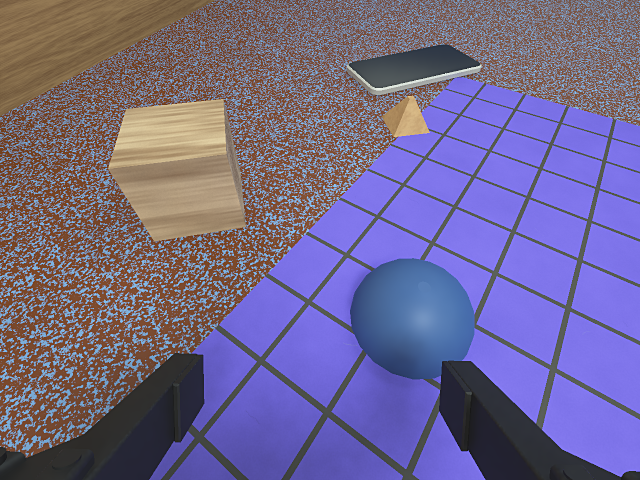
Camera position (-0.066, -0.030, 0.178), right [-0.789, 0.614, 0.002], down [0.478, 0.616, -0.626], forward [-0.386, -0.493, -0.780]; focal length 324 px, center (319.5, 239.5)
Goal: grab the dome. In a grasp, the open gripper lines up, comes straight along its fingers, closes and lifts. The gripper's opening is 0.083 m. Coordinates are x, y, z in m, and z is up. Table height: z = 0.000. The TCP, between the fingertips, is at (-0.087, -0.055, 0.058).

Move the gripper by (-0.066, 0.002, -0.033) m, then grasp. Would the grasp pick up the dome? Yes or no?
No

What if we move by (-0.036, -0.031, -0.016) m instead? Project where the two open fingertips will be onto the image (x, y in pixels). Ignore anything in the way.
(254, 287) and (426, 291)

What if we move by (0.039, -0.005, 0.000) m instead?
(83, 445) and (347, 453)

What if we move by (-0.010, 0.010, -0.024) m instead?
(254, 400) and (458, 406)

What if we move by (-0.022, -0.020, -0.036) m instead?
(247, 338) and (415, 343)
